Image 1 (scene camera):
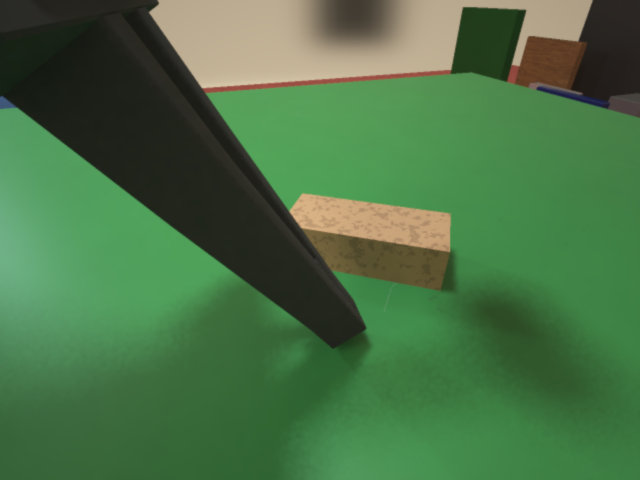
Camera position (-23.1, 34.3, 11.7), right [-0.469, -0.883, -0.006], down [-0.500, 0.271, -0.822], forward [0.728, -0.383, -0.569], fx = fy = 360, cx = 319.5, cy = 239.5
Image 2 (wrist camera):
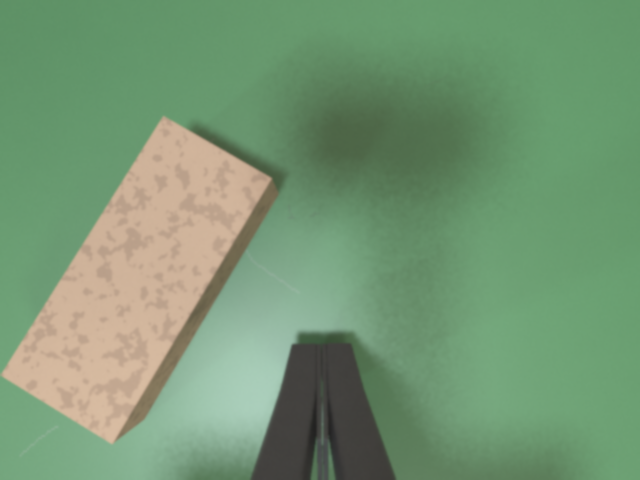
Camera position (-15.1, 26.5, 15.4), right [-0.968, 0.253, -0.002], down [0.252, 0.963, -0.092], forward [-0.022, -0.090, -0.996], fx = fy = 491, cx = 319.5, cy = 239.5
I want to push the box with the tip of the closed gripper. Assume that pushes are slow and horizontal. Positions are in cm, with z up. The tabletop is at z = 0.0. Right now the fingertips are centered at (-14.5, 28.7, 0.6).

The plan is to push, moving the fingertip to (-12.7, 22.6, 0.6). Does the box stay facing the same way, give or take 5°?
No.
